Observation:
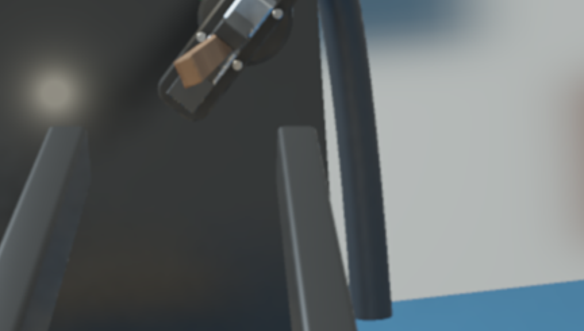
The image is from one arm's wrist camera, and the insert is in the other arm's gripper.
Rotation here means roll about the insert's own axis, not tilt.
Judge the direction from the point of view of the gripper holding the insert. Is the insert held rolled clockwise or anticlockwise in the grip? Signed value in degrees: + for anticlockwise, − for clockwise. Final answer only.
29
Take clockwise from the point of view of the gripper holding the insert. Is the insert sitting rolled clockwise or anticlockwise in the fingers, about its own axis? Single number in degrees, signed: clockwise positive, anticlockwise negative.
-29
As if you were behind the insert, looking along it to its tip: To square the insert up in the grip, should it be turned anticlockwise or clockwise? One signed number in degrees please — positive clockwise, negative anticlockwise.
29
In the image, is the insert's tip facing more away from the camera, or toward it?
toward
